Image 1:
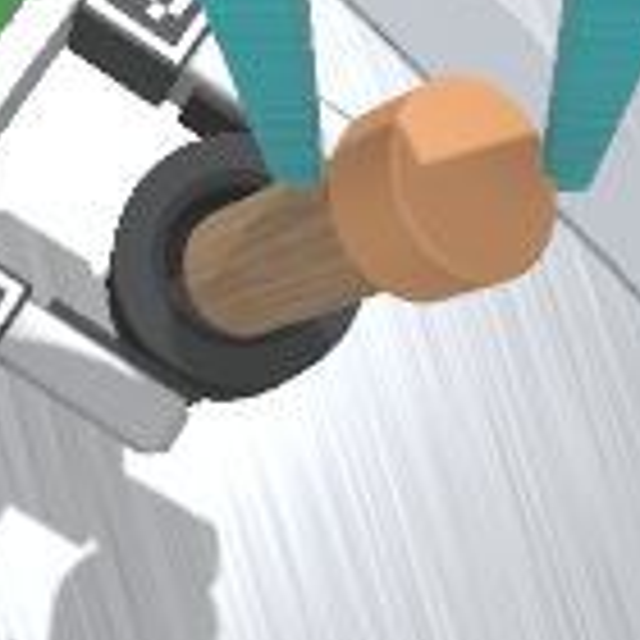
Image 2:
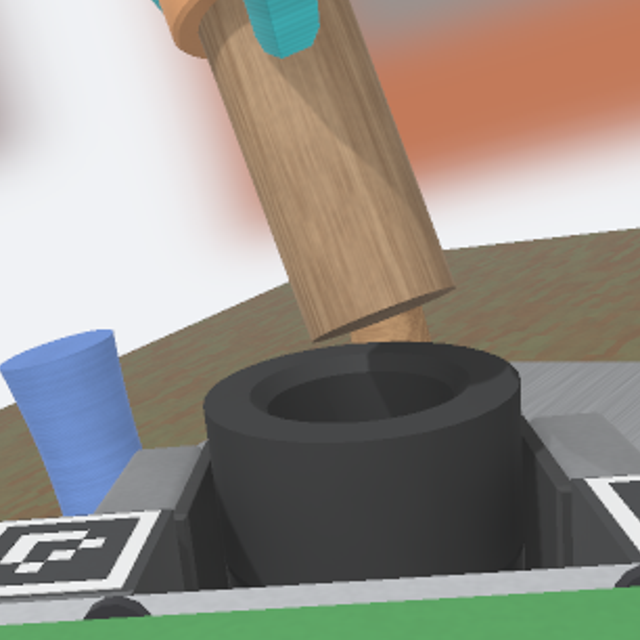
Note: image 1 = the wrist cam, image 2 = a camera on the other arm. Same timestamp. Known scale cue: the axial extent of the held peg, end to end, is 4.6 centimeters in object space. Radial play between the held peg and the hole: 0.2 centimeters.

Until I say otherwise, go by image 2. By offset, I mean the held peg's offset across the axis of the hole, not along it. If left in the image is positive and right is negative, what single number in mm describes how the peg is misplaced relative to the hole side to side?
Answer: -3.2 mm
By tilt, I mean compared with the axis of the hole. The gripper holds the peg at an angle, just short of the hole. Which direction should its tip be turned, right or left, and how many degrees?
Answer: Left, 16 degrees
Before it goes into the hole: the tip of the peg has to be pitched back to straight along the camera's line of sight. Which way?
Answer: Away from the lens
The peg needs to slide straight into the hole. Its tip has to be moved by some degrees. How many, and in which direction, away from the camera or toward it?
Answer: 18 degrees, away from the camera.
